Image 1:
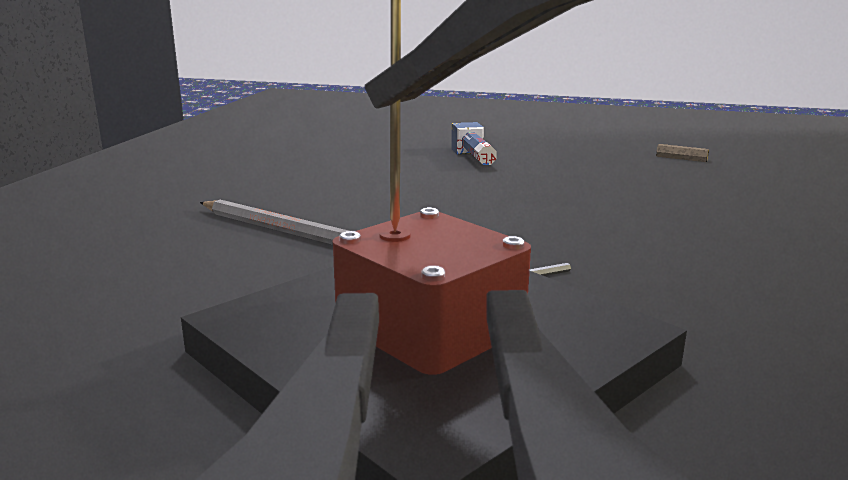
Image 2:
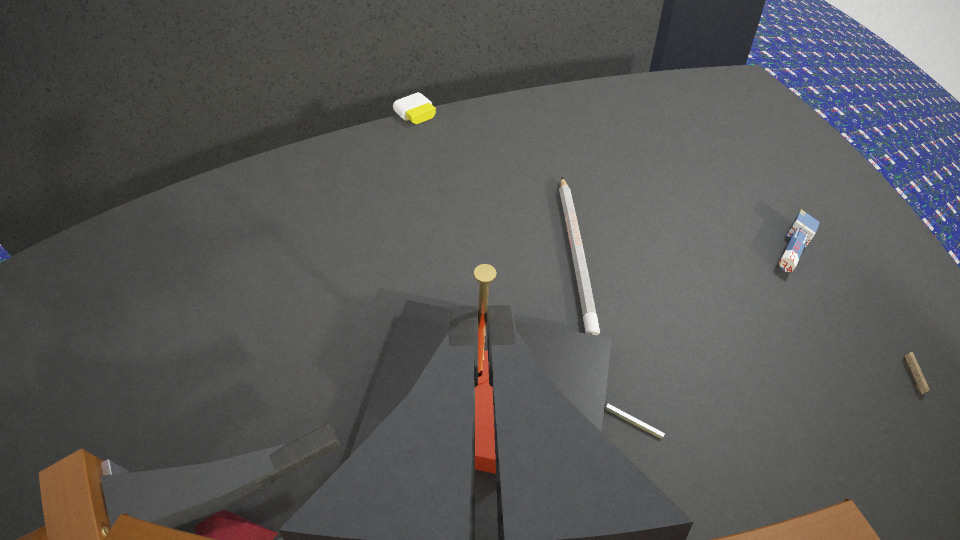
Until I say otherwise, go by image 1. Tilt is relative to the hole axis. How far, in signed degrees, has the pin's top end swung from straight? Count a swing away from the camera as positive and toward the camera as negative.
+3°

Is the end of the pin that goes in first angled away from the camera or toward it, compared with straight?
toward
